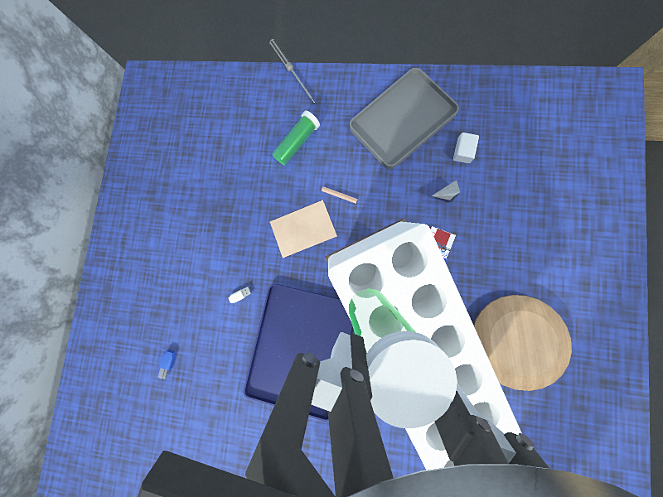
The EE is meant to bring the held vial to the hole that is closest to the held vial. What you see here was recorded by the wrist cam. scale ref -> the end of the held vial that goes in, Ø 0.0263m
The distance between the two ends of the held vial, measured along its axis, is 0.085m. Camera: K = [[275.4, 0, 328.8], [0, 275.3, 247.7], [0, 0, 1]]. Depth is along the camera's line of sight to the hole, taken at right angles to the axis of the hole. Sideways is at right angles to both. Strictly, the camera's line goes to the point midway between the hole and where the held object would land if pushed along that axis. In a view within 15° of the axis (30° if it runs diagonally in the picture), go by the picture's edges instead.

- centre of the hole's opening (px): (366, 280)
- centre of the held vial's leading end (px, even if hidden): (368, 308)
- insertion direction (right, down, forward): [-0.01, -0.12, 0.99]
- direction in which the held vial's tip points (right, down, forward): [-0.03, -0.09, 1.00]
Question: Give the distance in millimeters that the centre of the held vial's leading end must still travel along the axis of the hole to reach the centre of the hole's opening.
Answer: Unclear from this far: roughly 22 to 44 mm. A closer look would help.
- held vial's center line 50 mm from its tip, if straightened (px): (384, 344)
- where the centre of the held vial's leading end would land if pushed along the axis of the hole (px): (361, 292)
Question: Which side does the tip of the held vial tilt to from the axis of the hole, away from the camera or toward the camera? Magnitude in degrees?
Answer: away, 1°
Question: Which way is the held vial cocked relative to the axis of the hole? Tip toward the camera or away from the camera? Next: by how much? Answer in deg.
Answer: away, 1°
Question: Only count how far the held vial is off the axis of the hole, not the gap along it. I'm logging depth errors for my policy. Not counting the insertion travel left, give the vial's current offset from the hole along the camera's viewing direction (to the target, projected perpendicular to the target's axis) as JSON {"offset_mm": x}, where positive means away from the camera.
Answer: {"offset_mm": 7}
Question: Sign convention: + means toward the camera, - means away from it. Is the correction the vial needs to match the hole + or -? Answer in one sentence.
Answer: The correction is +.
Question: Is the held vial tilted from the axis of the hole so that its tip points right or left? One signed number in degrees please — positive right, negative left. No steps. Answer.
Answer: -2
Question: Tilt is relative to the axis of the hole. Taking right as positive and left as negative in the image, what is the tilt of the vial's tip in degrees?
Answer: -2°
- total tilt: 2°
